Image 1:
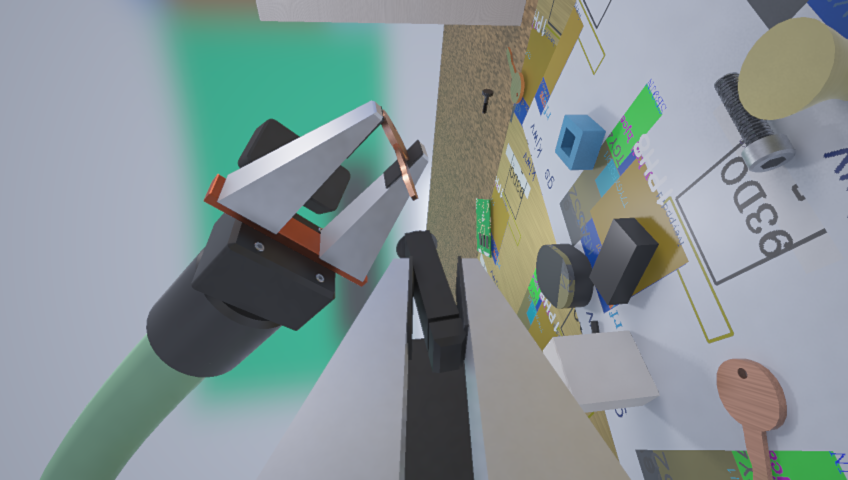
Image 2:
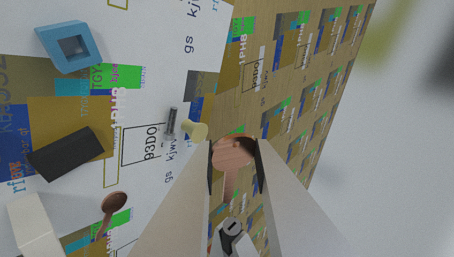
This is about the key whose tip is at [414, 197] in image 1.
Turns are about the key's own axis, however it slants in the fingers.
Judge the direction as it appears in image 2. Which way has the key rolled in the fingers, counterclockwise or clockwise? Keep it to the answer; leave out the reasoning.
Counterclockwise
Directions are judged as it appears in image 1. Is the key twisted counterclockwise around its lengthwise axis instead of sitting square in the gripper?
No
